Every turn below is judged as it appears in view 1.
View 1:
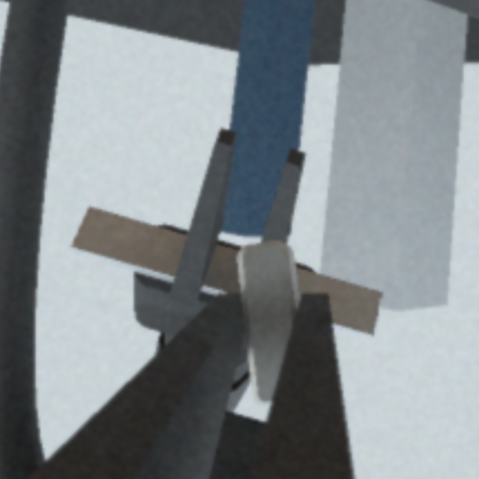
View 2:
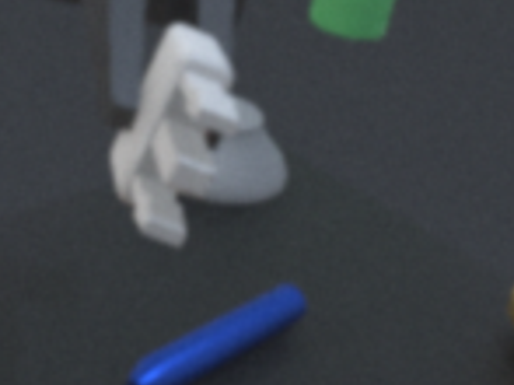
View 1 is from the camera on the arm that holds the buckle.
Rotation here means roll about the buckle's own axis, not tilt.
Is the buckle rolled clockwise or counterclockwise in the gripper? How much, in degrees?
counterclockwise, 9°
